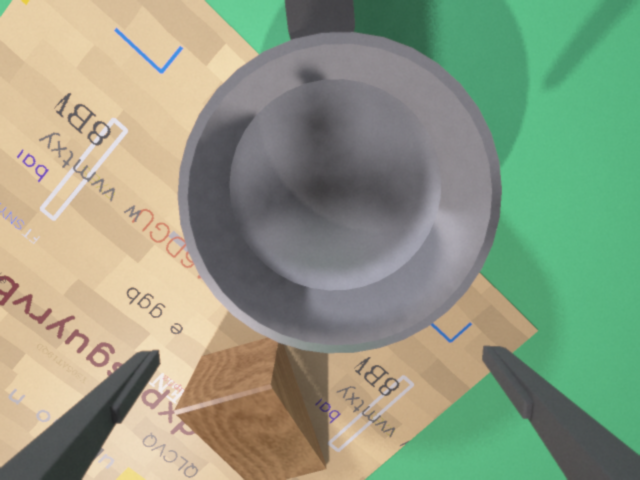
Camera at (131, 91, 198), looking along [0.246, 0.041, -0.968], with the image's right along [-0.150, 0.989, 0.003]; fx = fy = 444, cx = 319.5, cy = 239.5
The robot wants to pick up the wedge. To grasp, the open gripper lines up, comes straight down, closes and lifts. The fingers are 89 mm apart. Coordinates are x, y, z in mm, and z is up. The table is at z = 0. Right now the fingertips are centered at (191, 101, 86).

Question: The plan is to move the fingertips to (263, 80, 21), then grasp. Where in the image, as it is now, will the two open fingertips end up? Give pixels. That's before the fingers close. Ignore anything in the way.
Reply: (154, 419) and (348, 416)

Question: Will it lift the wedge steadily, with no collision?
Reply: Yes.

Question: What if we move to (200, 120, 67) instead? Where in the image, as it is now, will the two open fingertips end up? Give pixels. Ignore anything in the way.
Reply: (240, 358) and (513, 355)

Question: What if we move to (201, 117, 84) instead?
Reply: (219, 389) and (527, 385)

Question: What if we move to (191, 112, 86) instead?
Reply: (201, 361) and (521, 357)
